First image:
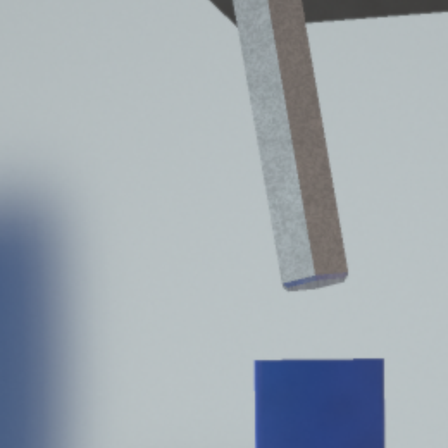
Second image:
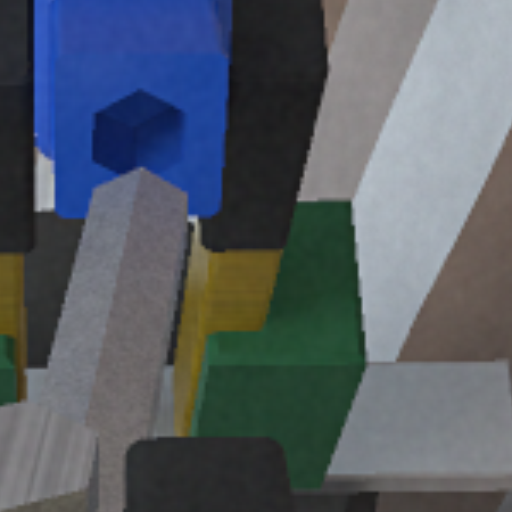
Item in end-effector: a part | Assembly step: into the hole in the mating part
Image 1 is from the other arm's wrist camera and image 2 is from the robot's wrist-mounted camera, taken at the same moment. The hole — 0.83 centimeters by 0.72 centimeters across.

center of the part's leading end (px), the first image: (316, 284)
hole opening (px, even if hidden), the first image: (319, 361)
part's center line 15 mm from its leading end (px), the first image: (291, 144)
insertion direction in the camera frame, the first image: [0.01, 1.00, 0.02]
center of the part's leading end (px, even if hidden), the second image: (141, 211)
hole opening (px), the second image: (139, 137)
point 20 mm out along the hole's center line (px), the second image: (154, 273)
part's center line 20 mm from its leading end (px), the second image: (109, 360)
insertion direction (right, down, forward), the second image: [-0.01, -0.56, 0.83]
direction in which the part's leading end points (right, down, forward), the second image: [0.15, -0.54, 0.83]
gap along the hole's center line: 8 mm
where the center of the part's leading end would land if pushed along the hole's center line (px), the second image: (135, 160)
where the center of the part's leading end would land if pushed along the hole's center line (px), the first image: (317, 361)
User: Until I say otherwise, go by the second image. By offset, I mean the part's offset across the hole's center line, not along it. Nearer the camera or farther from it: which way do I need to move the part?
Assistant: Nearer the camera.
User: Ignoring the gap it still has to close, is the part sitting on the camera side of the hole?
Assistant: No
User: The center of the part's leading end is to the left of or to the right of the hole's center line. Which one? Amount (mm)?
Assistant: 0 mm
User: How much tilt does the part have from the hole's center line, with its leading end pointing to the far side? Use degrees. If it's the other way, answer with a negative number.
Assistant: +2
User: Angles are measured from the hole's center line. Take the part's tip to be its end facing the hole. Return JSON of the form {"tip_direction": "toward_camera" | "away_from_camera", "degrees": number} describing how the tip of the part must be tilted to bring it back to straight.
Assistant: {"tip_direction": "toward_camera", "degrees": 2}
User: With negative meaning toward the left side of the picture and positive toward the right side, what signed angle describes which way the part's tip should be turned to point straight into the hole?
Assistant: -9°
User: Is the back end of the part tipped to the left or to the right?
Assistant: left
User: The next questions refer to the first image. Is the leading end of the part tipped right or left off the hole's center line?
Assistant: right
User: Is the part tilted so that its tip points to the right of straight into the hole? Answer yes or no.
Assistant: yes
